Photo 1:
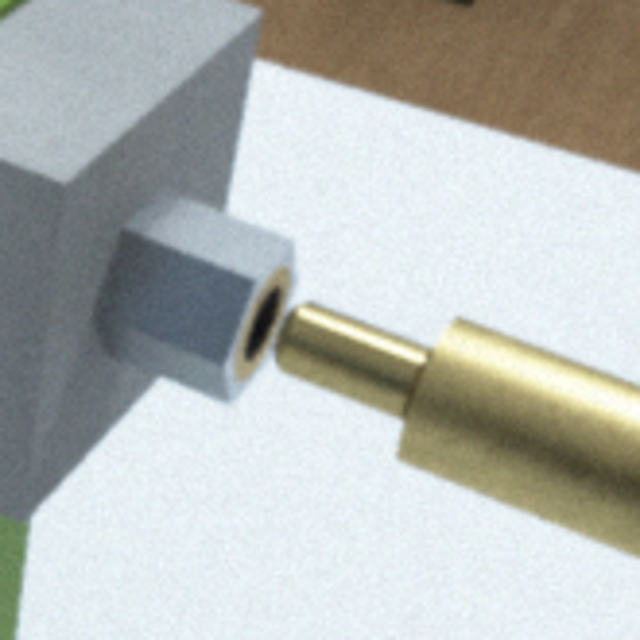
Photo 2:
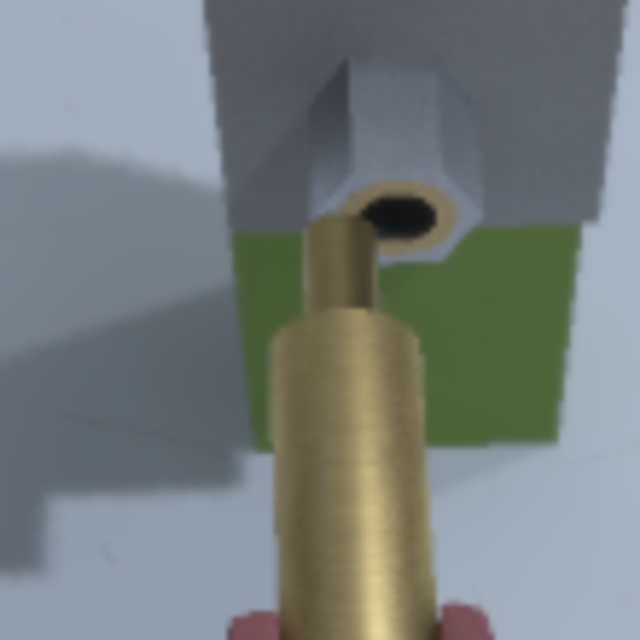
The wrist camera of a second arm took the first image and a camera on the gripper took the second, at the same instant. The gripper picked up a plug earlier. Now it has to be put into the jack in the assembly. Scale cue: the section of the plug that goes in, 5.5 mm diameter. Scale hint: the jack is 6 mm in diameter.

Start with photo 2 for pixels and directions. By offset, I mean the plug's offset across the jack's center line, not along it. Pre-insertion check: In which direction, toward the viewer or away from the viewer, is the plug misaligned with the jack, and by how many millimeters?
Toward the viewer, 3.3 mm
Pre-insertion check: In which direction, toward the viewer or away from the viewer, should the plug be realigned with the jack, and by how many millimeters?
Away from the viewer, 3.3 mm
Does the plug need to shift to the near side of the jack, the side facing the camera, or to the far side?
far
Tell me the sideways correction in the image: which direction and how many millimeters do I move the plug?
Right, 4.5 mm
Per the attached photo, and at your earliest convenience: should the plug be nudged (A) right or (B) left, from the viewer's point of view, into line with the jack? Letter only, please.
A
